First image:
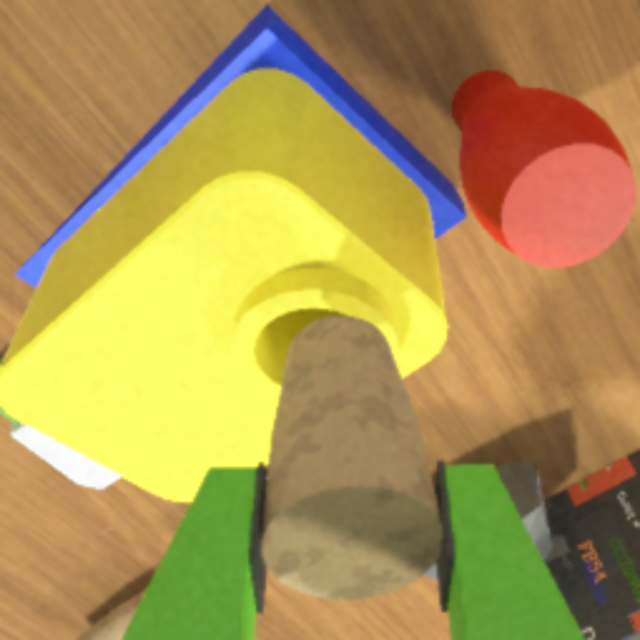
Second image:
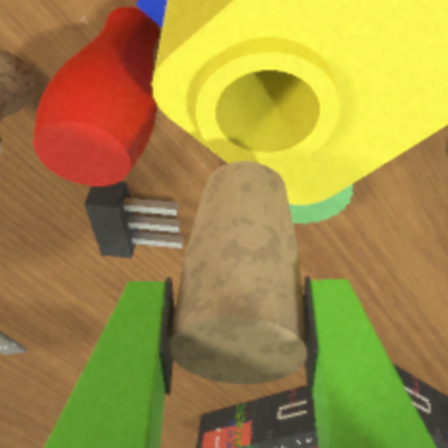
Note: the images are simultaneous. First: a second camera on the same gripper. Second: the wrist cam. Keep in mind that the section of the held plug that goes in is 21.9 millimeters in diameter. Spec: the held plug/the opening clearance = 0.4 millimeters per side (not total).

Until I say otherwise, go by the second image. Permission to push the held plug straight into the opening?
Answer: No. Tilt the held plug's tail end 3° to the right and 4° toward the viewer, pivoting on its tip. Move the held plug 5.3 mm to the right and 10.9 mm toward the viewer. Then push it straight in.
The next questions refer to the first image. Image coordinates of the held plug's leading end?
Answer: (339, 356)
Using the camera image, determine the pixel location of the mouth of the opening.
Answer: (314, 353)
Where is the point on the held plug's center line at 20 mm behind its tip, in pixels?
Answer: (346, 448)
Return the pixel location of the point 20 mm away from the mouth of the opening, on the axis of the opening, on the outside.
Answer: (311, 440)
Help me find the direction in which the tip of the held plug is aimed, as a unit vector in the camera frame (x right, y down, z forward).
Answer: [-0.06, -0.56, 0.82]
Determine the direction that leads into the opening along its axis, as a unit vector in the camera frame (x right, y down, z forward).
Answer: [-0.01, -0.62, 0.78]
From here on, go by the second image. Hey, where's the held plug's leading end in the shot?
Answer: (245, 189)
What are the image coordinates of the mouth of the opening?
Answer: (267, 113)
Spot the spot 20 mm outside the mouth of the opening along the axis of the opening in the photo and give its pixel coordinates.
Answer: (272, 178)
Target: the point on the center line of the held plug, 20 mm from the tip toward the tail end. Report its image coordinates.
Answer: (241, 270)
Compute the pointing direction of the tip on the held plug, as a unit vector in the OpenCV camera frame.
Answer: [0.04, -0.67, 0.74]
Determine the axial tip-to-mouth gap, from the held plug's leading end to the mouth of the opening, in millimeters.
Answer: 11.7
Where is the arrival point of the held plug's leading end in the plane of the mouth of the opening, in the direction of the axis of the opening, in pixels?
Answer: (245, 152)
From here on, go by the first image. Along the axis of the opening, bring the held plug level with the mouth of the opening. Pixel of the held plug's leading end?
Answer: (340, 308)
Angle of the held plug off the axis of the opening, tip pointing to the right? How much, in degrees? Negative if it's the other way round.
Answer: -3
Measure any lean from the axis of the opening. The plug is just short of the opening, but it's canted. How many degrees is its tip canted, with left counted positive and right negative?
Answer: +3°
